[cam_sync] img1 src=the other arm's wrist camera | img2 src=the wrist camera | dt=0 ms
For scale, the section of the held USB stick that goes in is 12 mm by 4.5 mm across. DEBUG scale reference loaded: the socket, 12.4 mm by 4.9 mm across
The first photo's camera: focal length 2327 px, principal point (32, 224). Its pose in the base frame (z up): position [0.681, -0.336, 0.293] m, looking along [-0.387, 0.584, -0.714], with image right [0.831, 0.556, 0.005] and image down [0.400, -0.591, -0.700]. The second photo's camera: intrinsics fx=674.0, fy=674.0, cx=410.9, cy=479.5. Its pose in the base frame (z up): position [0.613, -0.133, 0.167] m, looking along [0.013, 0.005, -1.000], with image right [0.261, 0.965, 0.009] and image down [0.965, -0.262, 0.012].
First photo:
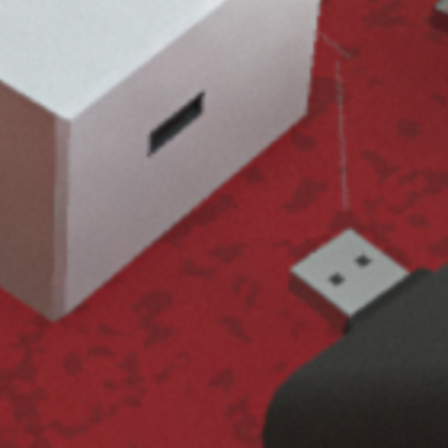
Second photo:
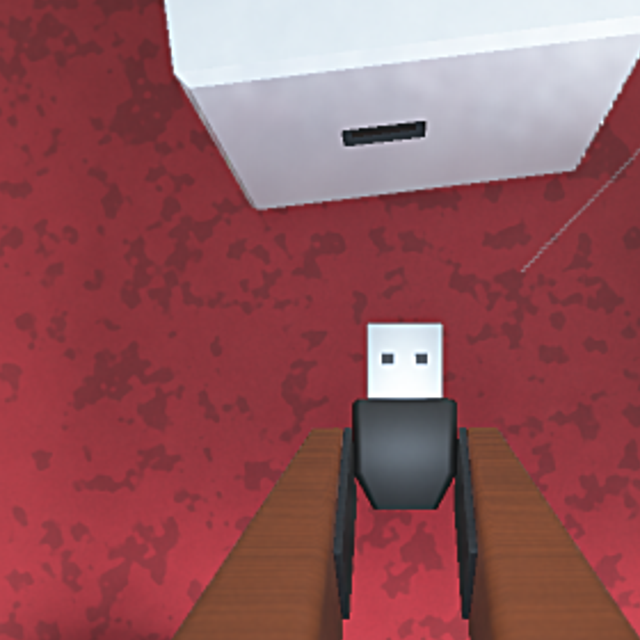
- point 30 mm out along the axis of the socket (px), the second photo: (409, 336)
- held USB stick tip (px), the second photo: (404, 325)
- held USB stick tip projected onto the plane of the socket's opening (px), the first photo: (171, 170)
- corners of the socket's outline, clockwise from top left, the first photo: (149, 133), (204, 89), (202, 114), (147, 158)
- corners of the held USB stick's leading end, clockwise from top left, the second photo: (366, 322), (442, 322), (441, 328), (368, 328)
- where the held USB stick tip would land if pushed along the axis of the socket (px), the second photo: (383, 162)
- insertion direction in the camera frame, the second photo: [-0.13, -0.99, -0.01]
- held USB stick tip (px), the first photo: (318, 258)
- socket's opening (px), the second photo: (384, 134)
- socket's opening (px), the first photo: (176, 123)
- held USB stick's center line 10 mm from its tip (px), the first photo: (370, 298)
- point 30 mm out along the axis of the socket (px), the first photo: (346, 224)

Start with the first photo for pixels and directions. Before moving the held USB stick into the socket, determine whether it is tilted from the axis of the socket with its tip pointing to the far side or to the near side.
far side
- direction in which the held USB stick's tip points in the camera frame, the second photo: [0.00, -1.00, -0.02]
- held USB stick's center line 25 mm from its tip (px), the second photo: (405, 480)

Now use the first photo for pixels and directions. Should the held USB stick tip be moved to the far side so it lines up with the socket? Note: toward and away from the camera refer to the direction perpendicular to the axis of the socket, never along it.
no

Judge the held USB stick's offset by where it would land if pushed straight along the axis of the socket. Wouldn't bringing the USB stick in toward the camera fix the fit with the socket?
Yes
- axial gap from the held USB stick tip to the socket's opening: 26.4 mm
